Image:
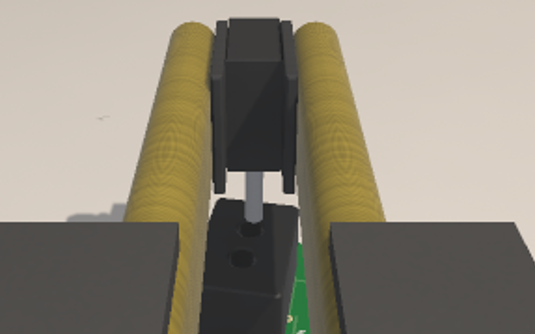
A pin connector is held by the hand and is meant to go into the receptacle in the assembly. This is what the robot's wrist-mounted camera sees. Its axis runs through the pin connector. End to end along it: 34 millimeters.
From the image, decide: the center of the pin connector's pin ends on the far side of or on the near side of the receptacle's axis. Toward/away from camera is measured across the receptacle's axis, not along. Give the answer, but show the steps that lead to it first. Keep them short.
Leading end at (254, 203), receptacle at (246, 241)
Gap along the axis ≈ 4.5 mm
Pushed straight in, it lands at (254, 222)
Its miss has a component of 19.1 px to the far side
Scale that way ≈ 3.58 px/mm
Offset = 19.1 / 3.58 = 5.3 mm
Answer: far side

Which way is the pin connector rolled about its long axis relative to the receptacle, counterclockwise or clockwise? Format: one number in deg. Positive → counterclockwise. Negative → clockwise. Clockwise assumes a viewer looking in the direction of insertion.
10
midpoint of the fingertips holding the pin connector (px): (254, 73)
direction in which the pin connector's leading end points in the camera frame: [0.00, 0.90, 0.43]
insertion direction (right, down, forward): [0.00, 0.90, 0.43]
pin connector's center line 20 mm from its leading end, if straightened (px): (254, 109)
